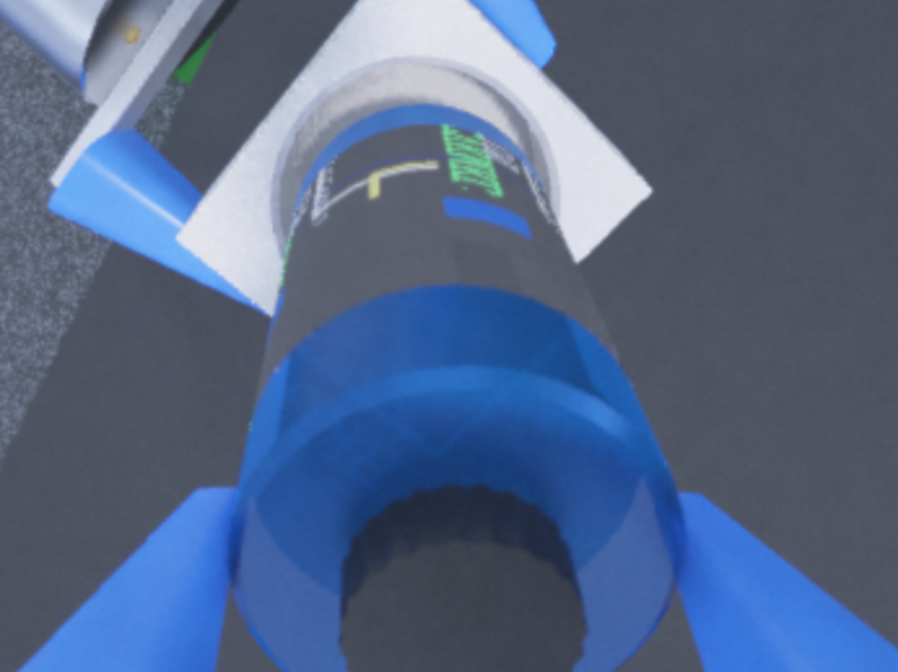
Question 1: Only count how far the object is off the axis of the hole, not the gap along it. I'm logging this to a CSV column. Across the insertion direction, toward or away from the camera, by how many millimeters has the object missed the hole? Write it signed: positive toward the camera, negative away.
-4.6
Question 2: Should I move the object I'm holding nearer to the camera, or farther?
I should move it nearer.
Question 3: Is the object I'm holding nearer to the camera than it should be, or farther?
It's farther than it should be.
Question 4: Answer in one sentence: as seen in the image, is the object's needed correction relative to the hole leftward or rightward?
Its needed correction is leftward.
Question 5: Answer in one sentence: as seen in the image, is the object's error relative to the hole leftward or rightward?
Its error is rightward.
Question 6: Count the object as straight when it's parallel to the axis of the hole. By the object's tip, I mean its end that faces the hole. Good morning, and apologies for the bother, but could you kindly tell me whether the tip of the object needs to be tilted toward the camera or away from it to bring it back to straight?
Away
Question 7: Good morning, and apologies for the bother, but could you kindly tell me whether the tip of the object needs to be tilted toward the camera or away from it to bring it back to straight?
Away
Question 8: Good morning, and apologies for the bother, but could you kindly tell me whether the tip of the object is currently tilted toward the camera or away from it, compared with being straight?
Toward
